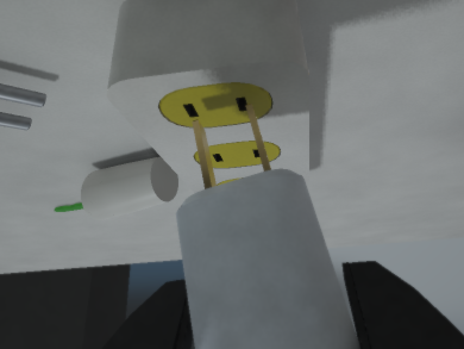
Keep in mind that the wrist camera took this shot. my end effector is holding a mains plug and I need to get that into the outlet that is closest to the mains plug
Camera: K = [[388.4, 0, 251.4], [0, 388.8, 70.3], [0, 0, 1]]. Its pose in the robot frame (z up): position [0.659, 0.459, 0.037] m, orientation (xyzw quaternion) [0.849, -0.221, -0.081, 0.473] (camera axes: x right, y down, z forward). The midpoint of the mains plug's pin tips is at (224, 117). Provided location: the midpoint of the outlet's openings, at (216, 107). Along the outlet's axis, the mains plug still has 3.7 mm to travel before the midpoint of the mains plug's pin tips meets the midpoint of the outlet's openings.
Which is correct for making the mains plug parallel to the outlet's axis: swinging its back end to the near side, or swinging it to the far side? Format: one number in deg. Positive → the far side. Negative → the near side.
+1

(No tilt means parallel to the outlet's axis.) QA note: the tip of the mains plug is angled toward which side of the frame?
Left

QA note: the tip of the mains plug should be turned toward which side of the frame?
Right

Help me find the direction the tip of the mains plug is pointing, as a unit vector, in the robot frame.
[-0.16, 0.07, -0.98]

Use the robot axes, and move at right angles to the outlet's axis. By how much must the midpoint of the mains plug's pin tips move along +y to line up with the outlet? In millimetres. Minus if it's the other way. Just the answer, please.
-1

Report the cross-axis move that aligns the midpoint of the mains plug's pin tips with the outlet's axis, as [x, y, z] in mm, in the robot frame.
[-2.6, -0.9, 0.0]

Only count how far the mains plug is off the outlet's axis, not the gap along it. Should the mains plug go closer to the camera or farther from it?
Farther

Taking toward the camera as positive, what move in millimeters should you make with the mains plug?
-2 mm
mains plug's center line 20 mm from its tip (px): (244, 201)
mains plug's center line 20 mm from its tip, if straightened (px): (227, 204)
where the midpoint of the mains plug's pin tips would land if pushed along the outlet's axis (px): (223, 103)
